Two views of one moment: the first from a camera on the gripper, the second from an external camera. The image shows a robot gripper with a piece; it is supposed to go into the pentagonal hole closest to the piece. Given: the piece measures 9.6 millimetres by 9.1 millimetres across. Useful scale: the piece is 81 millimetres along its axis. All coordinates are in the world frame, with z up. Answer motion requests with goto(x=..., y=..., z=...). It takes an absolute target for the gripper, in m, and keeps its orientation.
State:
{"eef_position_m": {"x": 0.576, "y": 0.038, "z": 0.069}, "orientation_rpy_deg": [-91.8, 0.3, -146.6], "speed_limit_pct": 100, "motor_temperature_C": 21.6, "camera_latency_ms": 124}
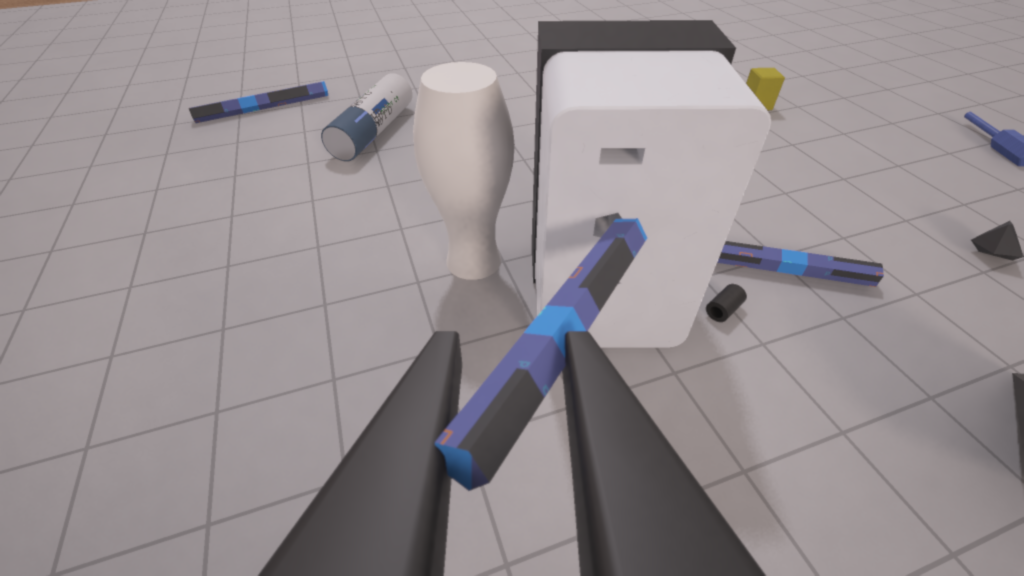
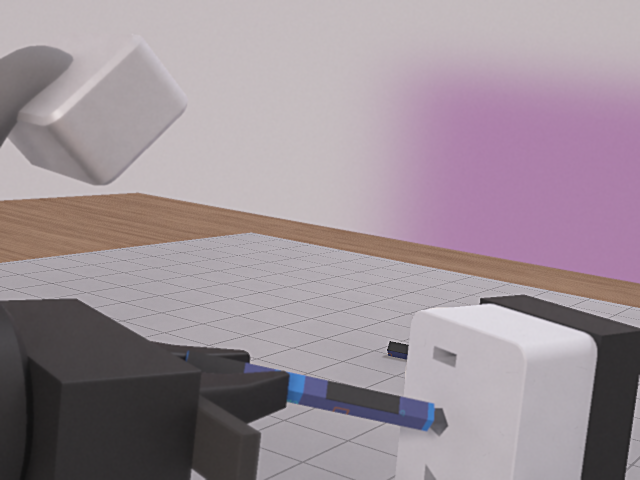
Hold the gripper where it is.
goto(x=0.576, y=0.038, z=0.069)
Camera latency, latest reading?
124 ms
